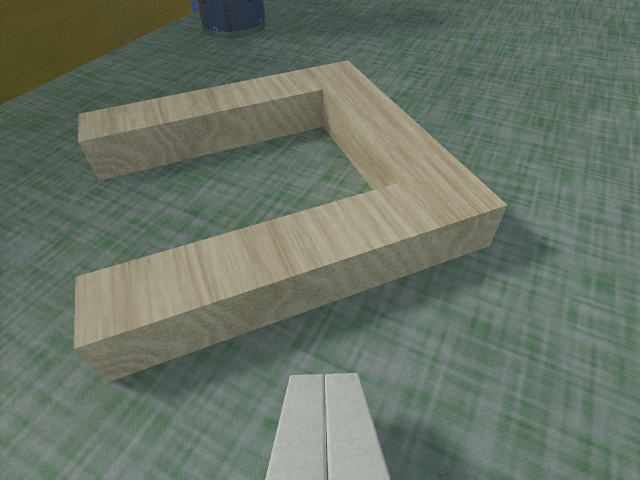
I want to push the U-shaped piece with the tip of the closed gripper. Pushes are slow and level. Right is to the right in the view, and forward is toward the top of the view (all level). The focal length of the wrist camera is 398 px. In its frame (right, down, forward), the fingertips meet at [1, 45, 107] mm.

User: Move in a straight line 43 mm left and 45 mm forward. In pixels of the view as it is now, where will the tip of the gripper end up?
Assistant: [201, 276]

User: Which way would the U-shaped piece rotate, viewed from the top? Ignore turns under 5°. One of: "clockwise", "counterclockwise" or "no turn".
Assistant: clockwise
